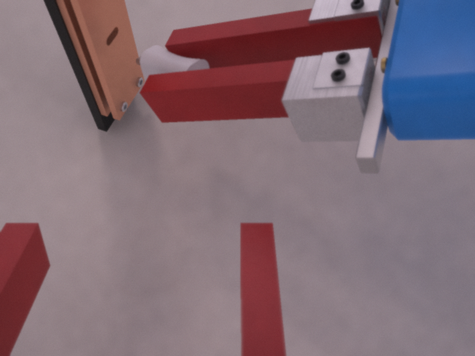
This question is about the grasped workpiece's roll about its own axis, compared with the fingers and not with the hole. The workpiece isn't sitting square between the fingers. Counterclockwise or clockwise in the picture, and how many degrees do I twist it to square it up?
Counterclockwise, 16.7°

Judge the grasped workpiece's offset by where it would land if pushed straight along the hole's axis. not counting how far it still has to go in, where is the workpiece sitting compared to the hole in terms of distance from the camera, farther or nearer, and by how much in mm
farther, 10 mm

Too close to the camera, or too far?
Too far.

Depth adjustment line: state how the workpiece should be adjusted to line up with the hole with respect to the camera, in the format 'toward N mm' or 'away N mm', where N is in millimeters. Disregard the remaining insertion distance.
toward 10 mm

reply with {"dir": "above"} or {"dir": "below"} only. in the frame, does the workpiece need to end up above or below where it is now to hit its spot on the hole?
{"dir": "above"}

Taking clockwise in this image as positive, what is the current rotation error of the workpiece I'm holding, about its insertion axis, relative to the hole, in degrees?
+13.8°

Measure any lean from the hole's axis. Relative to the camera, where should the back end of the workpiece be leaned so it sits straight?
Away from the camera

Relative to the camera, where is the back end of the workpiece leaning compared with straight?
Toward the camera
